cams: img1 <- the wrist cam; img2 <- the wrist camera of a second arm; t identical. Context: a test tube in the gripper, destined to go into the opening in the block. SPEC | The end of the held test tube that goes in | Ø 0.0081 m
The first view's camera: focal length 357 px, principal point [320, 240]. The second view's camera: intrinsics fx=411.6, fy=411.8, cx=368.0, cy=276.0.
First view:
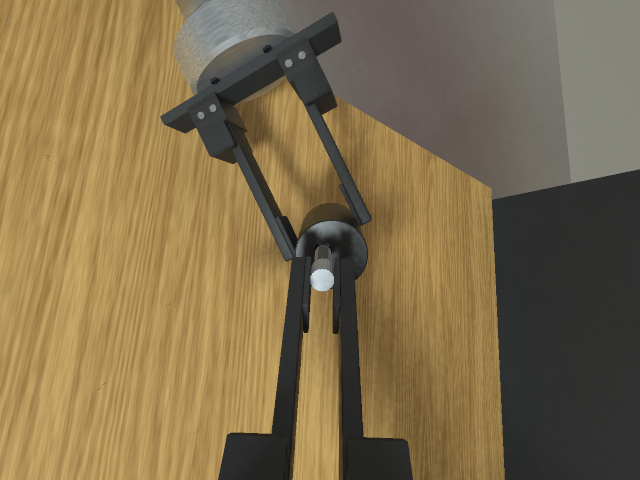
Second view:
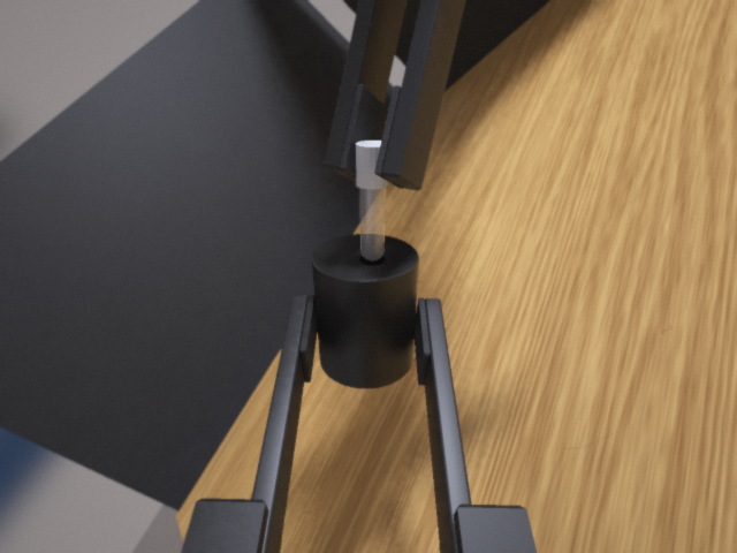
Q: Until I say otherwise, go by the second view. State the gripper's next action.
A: It's lined up and straight, so push it straight in.
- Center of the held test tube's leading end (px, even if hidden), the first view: [323, 250]
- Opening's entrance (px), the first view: [323, 250]
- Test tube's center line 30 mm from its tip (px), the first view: [322, 272]
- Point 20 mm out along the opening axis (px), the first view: [322, 263]
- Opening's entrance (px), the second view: [372, 259]
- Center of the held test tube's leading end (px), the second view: [372, 259]
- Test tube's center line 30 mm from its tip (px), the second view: [372, 173]
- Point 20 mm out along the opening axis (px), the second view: [372, 204]
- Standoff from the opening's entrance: 0.1 mm
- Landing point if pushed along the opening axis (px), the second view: [372, 259]
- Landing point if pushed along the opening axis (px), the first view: [323, 250]
